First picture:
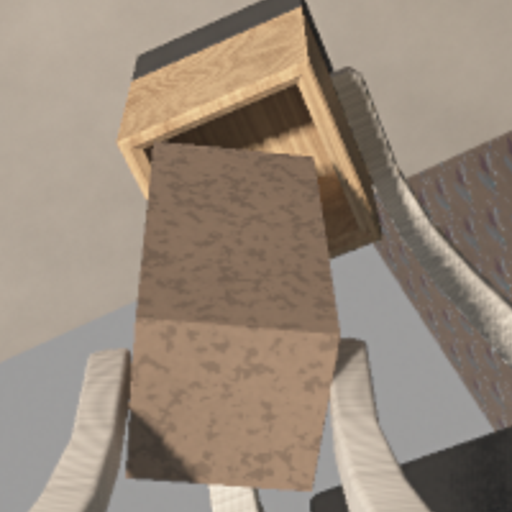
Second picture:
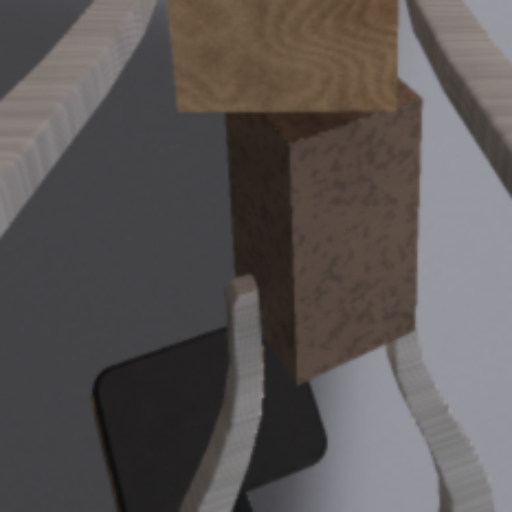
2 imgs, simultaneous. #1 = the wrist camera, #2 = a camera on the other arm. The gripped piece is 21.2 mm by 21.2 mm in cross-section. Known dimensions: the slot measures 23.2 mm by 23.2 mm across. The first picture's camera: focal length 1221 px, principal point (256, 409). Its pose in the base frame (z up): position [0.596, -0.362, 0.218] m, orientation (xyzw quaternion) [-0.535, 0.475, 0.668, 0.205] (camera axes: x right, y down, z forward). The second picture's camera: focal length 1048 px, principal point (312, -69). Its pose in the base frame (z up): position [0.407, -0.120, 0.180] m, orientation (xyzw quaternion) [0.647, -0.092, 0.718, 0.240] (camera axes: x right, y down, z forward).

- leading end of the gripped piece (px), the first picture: (226, 220)
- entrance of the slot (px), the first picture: (253, 193)
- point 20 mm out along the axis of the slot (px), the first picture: (253, 257)
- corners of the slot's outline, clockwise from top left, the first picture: (141, 152), (297, 86), (360, 231), (212, 290)
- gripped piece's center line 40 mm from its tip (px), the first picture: (228, 387)
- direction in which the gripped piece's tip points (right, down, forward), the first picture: [-0.03, -0.59, 0.81]
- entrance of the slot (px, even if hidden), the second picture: (290, 51)
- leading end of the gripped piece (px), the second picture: (319, 82)
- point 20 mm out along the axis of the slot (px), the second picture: (294, 162)
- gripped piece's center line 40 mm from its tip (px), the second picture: (323, 293)
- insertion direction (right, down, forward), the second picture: [-0.02, -0.89, -0.47]
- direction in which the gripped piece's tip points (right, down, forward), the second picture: [-0.02, -0.91, -0.42]
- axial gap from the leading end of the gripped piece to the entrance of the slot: 5.4 mm
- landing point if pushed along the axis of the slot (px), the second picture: (319, 51)
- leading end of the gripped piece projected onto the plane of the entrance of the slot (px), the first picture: (226, 204)
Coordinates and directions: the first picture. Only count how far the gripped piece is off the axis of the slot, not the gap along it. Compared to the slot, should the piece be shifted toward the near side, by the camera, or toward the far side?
Toward the near side, 1.8 mm.
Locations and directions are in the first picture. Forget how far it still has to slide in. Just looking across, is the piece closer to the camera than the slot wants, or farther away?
farther away
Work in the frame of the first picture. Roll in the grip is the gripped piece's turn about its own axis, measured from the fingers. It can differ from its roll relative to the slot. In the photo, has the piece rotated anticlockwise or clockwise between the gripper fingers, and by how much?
It has rotated 10° clockwise between the fingers.
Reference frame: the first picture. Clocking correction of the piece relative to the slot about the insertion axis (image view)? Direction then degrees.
CCW 30 deg
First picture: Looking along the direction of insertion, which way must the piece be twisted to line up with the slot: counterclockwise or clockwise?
counterclockwise
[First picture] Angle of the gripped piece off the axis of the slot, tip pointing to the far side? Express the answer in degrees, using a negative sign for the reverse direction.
-2
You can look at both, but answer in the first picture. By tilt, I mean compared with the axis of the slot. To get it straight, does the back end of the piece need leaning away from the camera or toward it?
Toward the camera
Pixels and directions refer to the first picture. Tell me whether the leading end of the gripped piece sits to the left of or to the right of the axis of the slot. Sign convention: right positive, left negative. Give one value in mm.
-3.6
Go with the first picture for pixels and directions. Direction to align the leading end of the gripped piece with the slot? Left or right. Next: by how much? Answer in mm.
right, 3.6 mm
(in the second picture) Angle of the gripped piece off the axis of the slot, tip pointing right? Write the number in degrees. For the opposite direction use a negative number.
0
